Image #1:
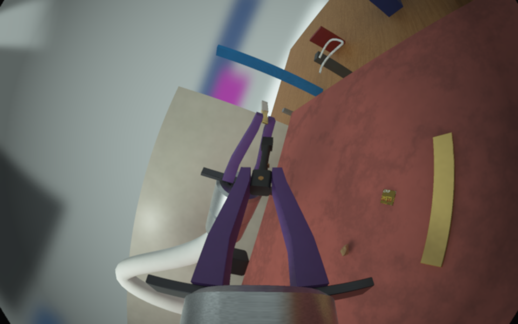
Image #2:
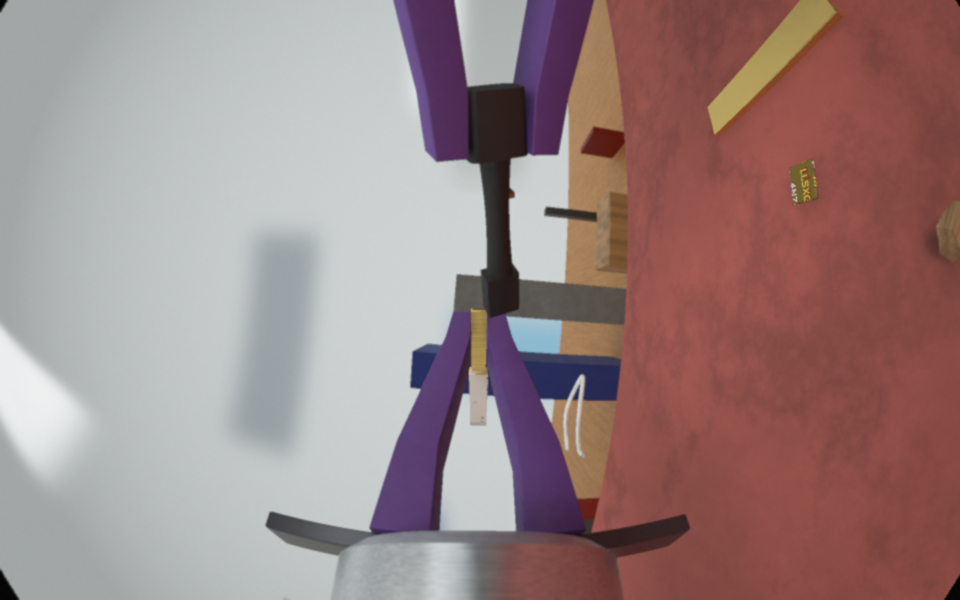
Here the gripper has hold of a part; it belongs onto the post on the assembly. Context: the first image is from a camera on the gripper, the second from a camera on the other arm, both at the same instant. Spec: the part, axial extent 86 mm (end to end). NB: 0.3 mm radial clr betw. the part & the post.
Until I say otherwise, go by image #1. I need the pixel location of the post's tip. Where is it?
[264, 123]
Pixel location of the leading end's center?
[267, 139]
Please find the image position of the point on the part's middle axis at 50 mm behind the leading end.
[263, 165]
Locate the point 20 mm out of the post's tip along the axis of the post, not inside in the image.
[265, 129]
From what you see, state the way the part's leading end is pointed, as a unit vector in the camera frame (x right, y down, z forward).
[0.12, -0.58, 0.80]
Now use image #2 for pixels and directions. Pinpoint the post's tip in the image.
[479, 309]
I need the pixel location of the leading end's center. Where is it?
[501, 307]
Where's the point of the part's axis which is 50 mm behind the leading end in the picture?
[496, 196]
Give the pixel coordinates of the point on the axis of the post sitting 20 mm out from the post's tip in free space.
[479, 273]
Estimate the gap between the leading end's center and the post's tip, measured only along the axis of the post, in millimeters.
12.4 mm
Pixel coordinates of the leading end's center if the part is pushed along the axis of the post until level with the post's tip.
[499, 330]
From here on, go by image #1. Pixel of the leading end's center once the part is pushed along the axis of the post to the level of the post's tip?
[267, 135]
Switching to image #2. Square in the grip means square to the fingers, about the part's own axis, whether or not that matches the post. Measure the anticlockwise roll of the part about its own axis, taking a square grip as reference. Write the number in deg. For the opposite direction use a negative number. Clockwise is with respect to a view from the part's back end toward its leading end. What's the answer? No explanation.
0
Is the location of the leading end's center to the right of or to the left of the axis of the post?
Right
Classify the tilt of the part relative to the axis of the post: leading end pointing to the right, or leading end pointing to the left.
Right
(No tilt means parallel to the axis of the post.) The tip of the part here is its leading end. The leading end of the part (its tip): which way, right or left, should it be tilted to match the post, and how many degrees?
Left, 4°
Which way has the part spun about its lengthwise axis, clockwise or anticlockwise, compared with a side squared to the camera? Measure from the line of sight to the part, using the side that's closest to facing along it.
Anticlockwise
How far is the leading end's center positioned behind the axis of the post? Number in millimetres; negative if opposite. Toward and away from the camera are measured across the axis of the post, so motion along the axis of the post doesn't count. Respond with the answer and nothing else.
-14.0
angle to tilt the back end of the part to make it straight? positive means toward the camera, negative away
-6°
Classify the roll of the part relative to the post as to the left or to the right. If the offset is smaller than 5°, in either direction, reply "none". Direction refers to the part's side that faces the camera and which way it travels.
Right
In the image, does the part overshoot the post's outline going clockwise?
No.
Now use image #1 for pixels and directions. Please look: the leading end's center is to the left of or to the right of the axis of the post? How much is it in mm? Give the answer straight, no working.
Right, 2.8 mm
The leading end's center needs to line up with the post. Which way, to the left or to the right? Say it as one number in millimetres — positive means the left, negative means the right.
2.8
